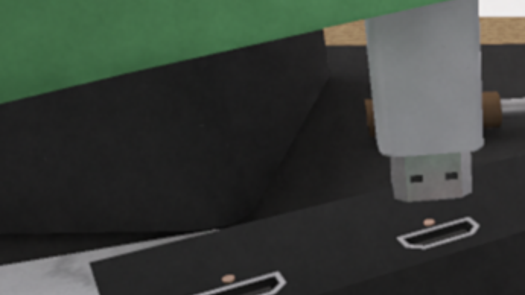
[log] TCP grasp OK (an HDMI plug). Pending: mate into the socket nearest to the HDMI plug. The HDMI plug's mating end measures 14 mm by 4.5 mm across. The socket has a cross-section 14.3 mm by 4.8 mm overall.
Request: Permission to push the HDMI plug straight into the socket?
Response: Not yet. Swing the HDMI plug's top 5° nearer to the camera, pivoting on its leading end. Twist it 18° anticlockwise, as seen from its top. Move the HDMI plug 1.0 mm to the right and 4.5 mm further from the camera. Then guide it straight in.
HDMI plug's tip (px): [433, 195]
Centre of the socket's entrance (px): [441, 234]
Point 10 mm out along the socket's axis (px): [438, 187]
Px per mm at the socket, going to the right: 5.1
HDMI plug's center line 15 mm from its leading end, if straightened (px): [427, 114]
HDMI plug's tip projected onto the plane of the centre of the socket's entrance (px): [437, 245]
